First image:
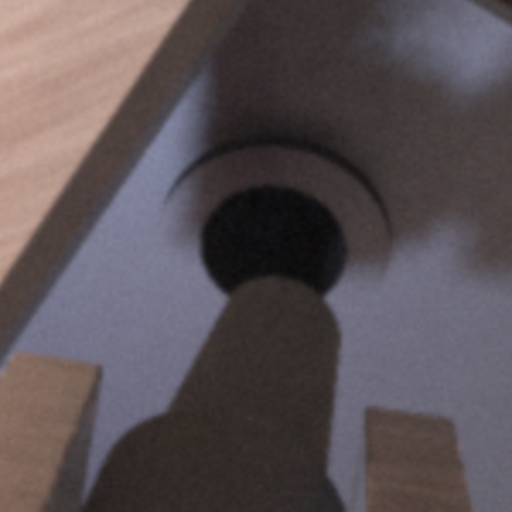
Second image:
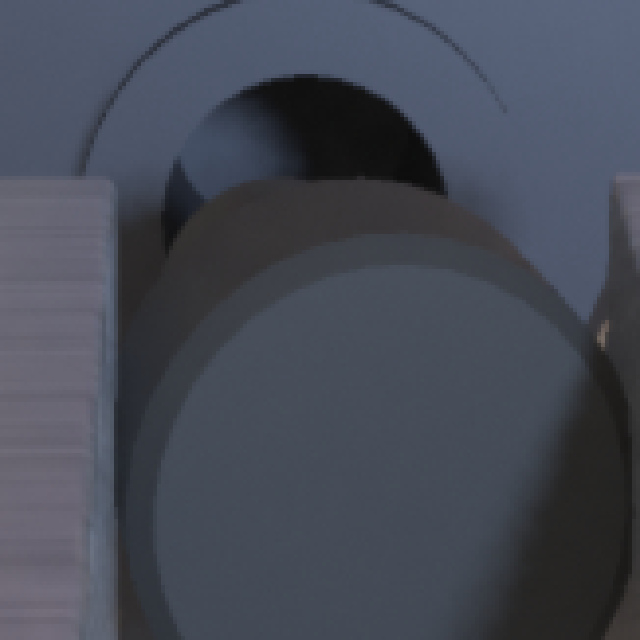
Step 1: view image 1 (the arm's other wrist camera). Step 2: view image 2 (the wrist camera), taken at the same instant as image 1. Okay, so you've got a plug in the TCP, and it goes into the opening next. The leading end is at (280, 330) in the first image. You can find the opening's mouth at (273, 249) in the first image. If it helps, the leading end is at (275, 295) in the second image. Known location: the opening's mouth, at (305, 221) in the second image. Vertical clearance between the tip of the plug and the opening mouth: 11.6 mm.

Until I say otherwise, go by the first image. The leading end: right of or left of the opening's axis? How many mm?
Right, 2.0 mm

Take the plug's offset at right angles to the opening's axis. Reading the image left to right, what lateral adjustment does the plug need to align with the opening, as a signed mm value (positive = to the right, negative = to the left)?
-2.0 mm

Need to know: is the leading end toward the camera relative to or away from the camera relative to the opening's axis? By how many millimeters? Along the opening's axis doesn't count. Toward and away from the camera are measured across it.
Toward, 0.9 mm

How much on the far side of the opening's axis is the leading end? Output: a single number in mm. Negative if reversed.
-0.9

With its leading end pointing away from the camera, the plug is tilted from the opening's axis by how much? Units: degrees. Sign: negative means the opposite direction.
1
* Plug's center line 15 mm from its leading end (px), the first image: (238, 464)
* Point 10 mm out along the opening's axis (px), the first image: (261, 322)
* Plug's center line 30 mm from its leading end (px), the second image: (390, 504)
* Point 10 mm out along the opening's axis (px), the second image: (312, 268)
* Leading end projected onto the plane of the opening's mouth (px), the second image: (270, 238)
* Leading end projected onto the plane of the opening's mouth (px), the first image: (292, 245)

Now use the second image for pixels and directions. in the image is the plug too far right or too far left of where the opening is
too far left

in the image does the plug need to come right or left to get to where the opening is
right
